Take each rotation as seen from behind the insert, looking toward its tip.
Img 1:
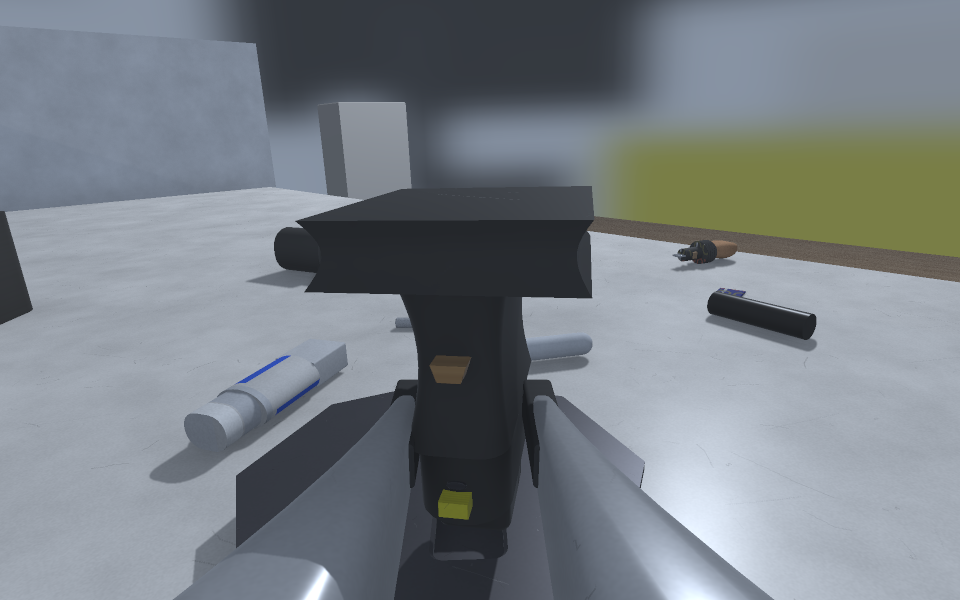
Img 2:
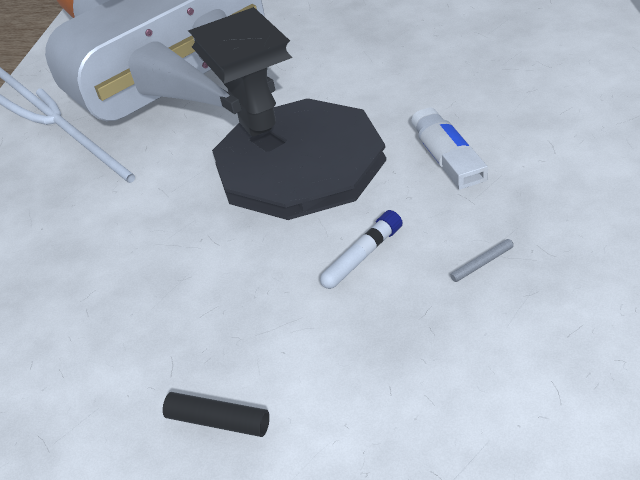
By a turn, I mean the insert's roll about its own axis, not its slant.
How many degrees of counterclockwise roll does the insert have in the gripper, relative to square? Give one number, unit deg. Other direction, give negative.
-11
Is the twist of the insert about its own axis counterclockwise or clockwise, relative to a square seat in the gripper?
clockwise
